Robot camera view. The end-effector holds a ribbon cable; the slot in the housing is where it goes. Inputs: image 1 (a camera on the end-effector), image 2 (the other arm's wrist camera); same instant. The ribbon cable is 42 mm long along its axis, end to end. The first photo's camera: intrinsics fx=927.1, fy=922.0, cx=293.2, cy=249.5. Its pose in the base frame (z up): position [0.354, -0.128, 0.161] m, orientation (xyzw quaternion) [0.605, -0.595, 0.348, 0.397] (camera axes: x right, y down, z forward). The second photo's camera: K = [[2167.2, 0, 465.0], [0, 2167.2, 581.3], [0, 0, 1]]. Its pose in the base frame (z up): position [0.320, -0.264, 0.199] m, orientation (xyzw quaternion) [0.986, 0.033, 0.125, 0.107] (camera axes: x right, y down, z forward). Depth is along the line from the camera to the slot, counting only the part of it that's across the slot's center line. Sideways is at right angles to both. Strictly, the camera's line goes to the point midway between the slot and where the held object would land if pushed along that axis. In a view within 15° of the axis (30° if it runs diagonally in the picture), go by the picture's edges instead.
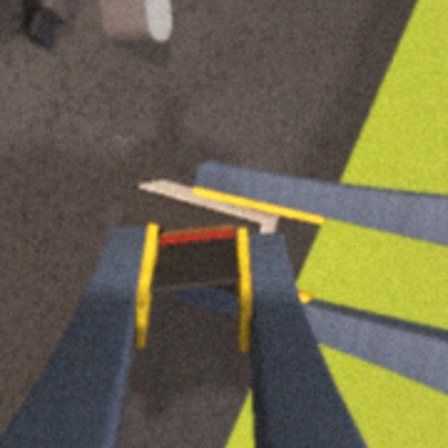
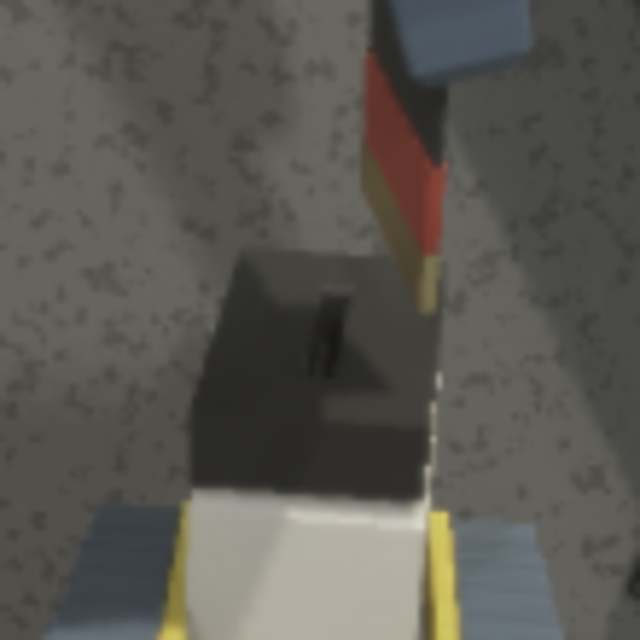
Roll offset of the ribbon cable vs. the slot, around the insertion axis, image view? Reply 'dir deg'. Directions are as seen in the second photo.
ccw 20.4
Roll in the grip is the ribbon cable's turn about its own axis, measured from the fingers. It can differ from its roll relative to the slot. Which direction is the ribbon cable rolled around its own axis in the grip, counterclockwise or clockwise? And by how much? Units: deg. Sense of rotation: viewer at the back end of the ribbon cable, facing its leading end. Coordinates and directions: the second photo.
counterclockwise, 9.2°
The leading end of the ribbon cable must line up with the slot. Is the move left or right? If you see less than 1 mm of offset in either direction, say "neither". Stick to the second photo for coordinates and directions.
left
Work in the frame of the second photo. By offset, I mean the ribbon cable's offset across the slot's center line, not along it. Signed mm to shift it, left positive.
4.0 mm
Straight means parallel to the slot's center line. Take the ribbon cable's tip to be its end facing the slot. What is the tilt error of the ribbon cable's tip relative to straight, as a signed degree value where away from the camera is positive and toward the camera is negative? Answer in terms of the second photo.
+14.7°
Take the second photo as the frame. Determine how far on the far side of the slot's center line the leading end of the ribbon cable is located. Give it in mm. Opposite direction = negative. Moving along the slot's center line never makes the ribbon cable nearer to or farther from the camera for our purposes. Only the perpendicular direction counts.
-4.0
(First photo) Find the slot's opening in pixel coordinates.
(183,241)
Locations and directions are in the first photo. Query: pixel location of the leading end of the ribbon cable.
(197,230)
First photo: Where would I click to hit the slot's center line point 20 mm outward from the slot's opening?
(151,256)
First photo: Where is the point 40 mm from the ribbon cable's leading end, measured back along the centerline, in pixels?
(195,282)
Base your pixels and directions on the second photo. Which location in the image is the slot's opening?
(328,330)
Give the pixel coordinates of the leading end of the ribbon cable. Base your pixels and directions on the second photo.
(396,248)
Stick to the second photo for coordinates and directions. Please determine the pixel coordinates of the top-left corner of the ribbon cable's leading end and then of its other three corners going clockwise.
(360,188), (374,186), (435,311), (420,313)
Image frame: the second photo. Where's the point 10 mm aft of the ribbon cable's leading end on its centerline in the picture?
(404,104)
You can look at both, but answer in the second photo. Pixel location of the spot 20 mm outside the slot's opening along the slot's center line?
(340,16)
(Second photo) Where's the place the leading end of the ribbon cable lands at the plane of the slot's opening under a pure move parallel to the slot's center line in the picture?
(390,359)
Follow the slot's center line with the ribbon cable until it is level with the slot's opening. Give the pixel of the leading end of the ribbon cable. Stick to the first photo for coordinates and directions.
(207,226)
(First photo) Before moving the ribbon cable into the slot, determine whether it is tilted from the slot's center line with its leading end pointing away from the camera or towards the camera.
away
